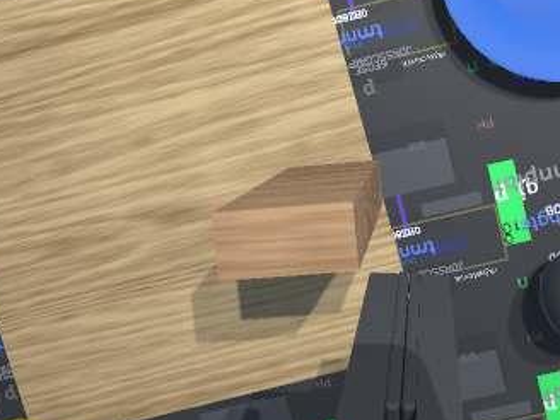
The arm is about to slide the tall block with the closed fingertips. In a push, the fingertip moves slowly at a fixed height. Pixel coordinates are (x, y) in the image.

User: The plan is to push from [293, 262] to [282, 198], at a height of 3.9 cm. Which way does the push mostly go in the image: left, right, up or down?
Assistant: up

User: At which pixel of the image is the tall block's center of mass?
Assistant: [316, 207]

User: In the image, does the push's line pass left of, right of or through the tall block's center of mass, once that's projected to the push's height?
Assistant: Left of it

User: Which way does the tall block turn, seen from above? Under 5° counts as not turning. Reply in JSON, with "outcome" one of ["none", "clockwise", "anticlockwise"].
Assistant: {"outcome": "clockwise"}
